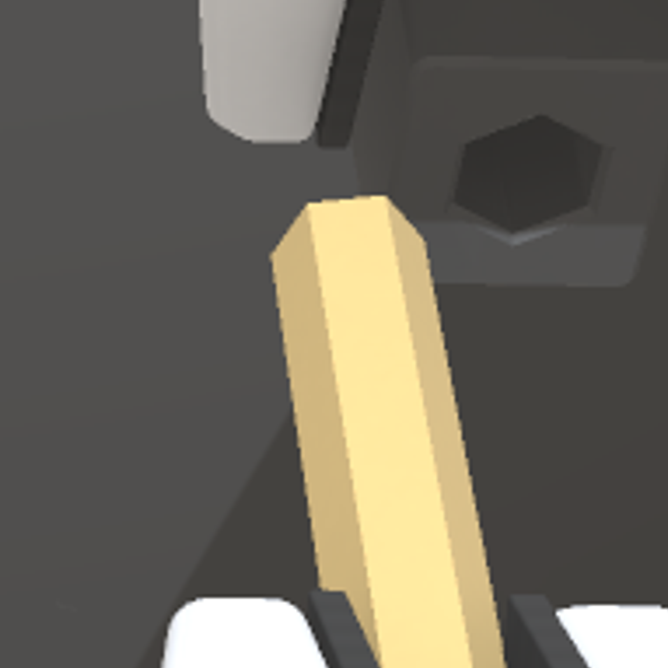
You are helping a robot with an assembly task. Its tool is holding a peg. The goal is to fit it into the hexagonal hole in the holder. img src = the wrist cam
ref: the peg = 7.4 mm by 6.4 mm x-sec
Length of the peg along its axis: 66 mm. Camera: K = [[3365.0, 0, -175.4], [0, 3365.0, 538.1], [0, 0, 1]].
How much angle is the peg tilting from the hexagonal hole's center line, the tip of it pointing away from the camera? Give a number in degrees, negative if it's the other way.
-1

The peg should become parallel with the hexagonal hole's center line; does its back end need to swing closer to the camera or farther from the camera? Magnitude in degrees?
closer, 1°

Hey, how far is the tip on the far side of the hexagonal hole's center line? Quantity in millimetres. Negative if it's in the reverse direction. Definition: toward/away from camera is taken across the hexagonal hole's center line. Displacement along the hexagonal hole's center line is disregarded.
-5

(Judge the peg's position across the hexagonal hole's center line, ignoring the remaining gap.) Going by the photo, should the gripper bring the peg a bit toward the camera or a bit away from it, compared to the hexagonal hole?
A bit away from the camera, 5 mm.

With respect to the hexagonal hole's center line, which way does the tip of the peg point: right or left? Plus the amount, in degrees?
left, 1°

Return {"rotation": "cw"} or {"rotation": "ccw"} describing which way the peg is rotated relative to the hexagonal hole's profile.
{"rotation": "cw"}

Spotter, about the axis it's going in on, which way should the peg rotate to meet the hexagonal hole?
Counterclockwise

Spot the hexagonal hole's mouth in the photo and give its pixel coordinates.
(528, 180)

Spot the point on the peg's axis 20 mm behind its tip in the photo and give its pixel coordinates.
(398, 546)

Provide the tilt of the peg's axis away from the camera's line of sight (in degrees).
44°

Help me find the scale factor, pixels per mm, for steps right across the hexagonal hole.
20.1

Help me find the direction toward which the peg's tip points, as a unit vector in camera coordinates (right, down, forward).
[-0.02, -0.75, 0.66]

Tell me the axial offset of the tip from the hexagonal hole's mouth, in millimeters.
7 mm

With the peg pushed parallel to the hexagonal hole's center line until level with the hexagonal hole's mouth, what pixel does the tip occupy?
(331, 148)
